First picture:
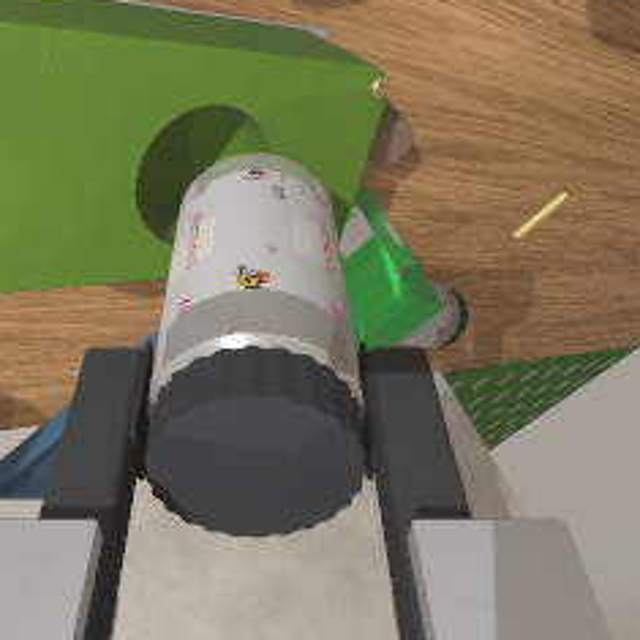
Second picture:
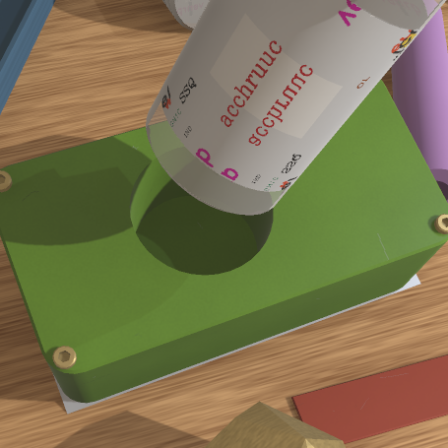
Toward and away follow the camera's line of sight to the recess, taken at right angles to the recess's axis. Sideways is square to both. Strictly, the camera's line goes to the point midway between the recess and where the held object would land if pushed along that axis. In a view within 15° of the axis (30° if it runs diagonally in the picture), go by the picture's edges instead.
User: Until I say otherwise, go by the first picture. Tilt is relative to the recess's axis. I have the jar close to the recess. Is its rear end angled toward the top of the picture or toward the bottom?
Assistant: Bottom
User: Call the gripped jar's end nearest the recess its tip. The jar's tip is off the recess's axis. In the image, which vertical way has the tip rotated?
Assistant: Up
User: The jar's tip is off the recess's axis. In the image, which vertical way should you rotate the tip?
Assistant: Down
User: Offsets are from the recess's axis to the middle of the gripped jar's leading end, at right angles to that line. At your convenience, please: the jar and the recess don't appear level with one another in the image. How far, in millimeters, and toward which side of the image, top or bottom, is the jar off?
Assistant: Toward the top, 1.2 mm
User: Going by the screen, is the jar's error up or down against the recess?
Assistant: The error is up on the screen.
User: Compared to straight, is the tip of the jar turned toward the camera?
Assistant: No
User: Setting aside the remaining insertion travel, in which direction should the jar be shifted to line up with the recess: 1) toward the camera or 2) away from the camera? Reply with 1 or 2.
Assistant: 2
